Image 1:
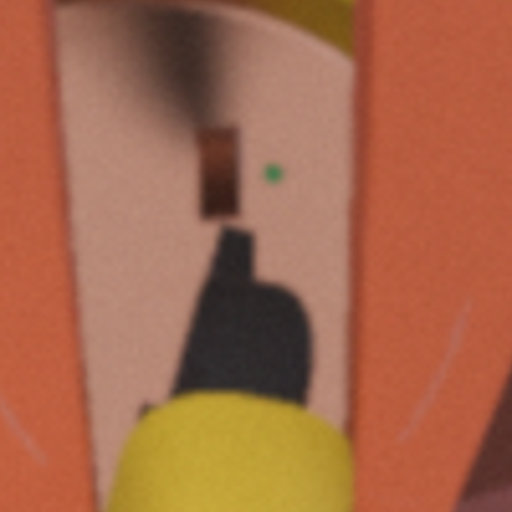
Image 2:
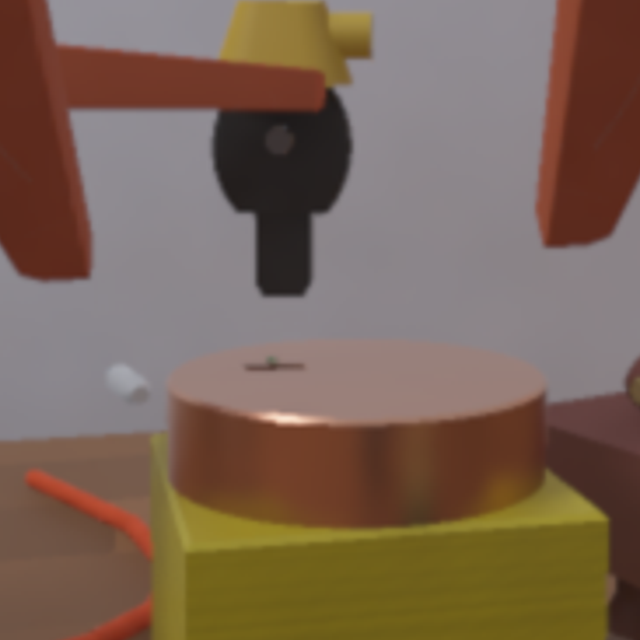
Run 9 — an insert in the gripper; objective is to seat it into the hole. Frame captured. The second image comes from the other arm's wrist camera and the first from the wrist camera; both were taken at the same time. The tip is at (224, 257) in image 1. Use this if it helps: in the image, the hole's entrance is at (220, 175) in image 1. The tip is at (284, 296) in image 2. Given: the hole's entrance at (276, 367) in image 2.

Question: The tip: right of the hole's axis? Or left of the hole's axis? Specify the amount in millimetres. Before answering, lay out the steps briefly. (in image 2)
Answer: Tip at (284, 296), hole at (276, 367)
Gap along the axis ≈ 12.0 mm
Pushed straight in, it lands at (284, 367)
Its miss has a component of 8.2 px right
Scale that way ≈ 6.01 px/mm
Offset = 8.2 / 6.01 = 1.4 mm
=> 1.4 mm right
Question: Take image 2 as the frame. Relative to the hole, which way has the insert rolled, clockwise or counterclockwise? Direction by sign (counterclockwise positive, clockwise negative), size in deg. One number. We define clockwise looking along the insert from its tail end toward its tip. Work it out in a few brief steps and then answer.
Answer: Across its tip, its midline runs from (263, 295) to (304, 296)
Matched to the hole, that would run from (263, 297) to (304, 295)
So it's rolled about 15° clockwise
=> -15
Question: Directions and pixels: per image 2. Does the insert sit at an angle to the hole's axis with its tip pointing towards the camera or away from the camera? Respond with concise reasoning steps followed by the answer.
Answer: If it were straight, the insert would be seen about 81° from end-on
It's seen about 77° from end-on
Its tail end leans 81 - 77 = 4° towards the camera, so its tip points away from the camera
=> away
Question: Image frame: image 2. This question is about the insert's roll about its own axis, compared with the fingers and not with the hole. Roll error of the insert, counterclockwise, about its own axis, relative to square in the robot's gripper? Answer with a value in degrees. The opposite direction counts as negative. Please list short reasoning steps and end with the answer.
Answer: Across its tip, its midline runs from (263, 295) to (304, 296)
Square in the fingers, that would run from (263, 297) to (304, 295)
So it's rolled about 15° clockwise
=> -15
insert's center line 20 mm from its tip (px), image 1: (224, 393)
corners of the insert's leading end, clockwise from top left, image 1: (221, 222), (247, 228), (228, 290), (203, 285)
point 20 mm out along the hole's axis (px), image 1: (234, 296)
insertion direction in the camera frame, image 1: [-0.11, -0.68, 0.72]
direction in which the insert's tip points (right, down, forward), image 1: [-0.05, -0.67, 0.74]
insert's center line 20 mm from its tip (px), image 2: (283, 176)
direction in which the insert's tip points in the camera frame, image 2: [-0.01, 0.98, 0.18]
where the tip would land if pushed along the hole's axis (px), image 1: (217, 187)
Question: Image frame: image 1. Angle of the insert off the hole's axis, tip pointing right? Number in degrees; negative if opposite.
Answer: 3
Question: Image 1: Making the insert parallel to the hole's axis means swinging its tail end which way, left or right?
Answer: right
